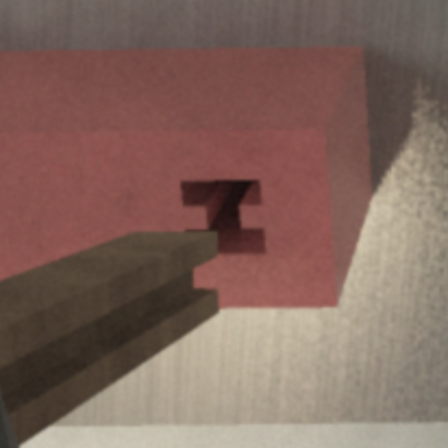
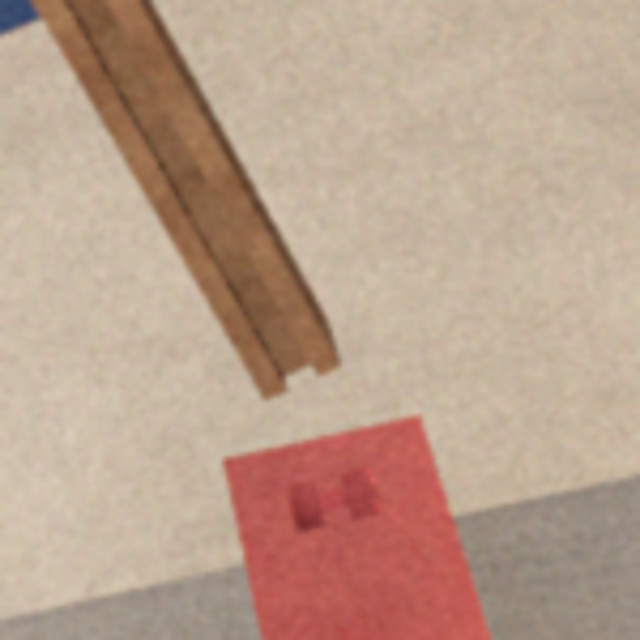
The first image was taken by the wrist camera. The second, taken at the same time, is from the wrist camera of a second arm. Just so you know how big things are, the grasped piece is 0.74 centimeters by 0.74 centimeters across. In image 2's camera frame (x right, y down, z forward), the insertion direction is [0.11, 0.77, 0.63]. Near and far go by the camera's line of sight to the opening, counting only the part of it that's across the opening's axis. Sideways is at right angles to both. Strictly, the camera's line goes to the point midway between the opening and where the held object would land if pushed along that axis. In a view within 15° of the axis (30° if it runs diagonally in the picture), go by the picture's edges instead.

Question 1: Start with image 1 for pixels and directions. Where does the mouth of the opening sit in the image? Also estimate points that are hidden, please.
(223, 217)

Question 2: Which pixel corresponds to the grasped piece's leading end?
(177, 272)

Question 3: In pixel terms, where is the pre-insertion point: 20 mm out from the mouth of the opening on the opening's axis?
(179, 295)

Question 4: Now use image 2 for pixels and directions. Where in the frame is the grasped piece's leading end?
(297, 361)

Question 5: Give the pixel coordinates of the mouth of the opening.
(333, 499)

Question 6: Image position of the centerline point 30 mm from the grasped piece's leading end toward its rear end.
(142, 87)

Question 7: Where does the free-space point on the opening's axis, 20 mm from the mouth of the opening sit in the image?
(292, 313)

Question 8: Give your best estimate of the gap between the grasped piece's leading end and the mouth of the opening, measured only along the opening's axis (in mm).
16 mm

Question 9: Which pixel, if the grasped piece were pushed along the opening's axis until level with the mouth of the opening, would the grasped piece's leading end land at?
(329, 507)

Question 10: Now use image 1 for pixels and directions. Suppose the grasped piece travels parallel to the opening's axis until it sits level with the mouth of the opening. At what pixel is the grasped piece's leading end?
(212, 212)

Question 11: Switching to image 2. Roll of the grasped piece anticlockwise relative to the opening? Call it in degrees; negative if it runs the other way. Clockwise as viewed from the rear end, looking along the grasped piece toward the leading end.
-1

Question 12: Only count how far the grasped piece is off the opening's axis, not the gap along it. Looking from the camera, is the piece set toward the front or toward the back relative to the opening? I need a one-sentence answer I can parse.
It is set toward the front.

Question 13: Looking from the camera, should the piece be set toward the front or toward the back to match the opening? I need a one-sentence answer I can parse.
It should be set toward the back.

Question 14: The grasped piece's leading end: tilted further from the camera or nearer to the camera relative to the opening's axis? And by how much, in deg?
further, 2°

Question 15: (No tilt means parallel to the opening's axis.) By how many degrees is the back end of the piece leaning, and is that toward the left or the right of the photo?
14°, toward the left.

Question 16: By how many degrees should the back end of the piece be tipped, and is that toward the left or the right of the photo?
14°, toward the right.

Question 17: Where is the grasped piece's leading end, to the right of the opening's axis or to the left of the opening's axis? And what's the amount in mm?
0 mm
